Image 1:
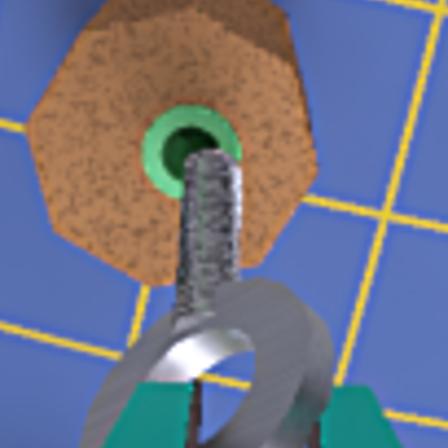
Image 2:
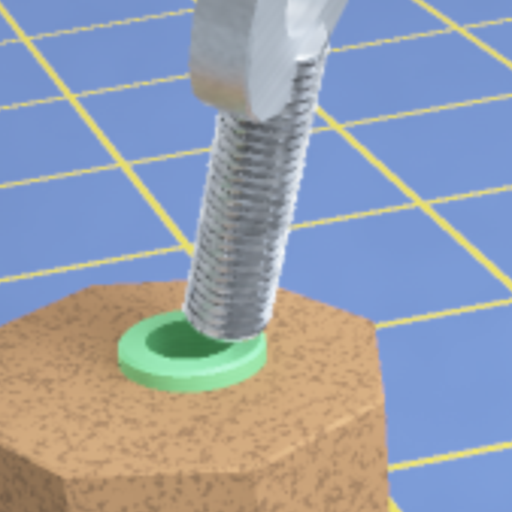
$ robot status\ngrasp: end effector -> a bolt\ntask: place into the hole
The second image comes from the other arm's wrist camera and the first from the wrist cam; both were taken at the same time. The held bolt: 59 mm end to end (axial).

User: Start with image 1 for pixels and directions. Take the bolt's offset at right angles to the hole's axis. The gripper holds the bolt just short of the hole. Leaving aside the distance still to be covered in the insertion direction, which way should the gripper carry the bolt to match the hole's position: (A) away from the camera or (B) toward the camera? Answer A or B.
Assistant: B

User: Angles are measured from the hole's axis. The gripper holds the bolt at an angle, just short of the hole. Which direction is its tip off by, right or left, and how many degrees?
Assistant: Left, 4 degrees

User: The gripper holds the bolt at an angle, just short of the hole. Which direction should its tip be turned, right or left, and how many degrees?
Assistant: Right, 4 degrees

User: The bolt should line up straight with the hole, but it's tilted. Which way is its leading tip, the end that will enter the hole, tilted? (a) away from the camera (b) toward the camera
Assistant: b

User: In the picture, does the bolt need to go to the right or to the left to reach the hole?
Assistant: It needs to go to the left.

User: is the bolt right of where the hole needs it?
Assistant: yes

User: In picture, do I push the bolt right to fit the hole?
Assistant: No
